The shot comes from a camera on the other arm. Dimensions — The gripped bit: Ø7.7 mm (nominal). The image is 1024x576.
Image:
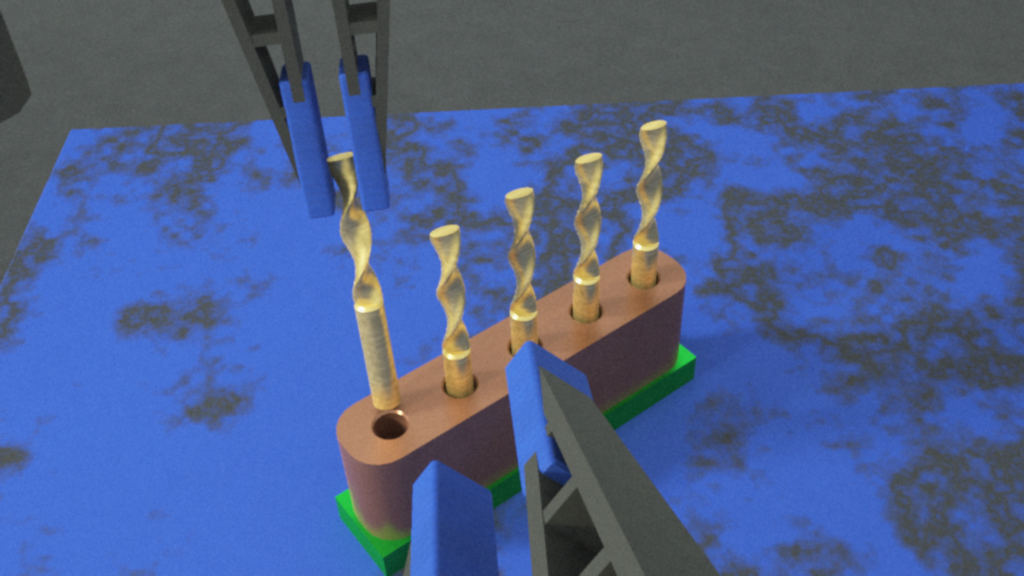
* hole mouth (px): (390, 424)
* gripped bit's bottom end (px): (387, 403)
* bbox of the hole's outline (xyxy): [373, 411, 407, 438]
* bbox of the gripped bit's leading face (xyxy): [376, 396, 398, 410]
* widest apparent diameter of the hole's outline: 35 px
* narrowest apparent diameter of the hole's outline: 26 px
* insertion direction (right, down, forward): [0.04, 0.73, 0.68]
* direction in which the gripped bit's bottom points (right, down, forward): [0.09, 0.84, 0.54]
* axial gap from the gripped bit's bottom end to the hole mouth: 1.9 mm
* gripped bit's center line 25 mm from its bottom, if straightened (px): (376, 340)
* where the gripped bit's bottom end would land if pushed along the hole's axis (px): (388, 407)
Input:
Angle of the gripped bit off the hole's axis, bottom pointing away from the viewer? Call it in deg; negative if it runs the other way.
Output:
-10
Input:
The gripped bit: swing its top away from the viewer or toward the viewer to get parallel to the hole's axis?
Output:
toward
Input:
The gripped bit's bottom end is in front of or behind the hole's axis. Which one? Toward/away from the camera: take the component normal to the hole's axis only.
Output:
behind
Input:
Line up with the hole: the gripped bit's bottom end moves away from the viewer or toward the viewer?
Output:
toward
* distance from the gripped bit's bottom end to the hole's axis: 6.3 mm
